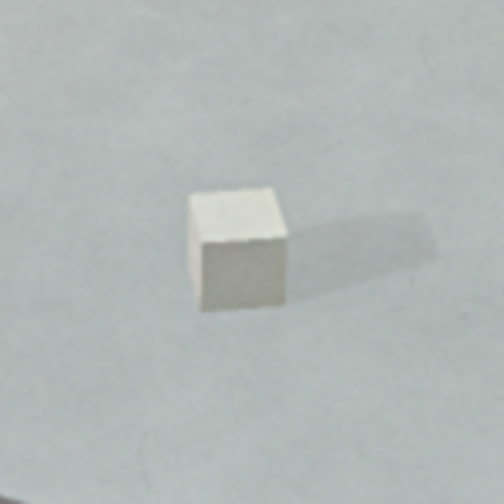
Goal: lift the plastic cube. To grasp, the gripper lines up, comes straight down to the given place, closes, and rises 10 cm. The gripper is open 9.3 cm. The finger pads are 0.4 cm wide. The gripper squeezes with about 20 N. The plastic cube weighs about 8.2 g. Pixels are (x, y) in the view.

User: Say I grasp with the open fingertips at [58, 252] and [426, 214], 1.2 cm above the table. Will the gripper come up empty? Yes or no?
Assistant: No
